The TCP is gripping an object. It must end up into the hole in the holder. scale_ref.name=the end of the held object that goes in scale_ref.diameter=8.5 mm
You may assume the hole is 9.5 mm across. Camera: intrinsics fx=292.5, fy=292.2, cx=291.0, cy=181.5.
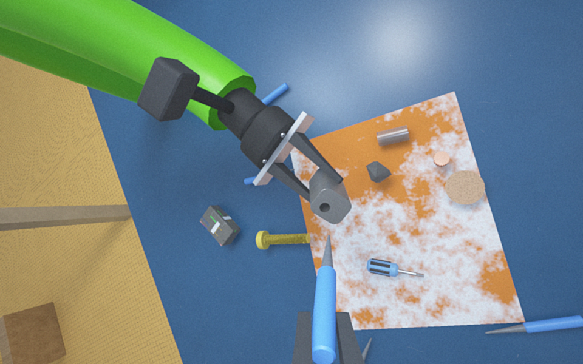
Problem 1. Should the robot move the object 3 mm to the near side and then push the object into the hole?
Not yet. That move goes the wrong way. Swing the object's rear end 6° right, pivoting on its tip. Shift the object 3 mm to the far side. Then slide it straight in.
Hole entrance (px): (324, 207)
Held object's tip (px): (328, 235)
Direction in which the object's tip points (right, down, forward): [0.15, -0.36, 0.92]
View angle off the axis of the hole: 27°
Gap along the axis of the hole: 53 mm
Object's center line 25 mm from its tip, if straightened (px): (332, 256)
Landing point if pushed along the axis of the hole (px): (323, 204)
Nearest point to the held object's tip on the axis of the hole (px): (330, 239)
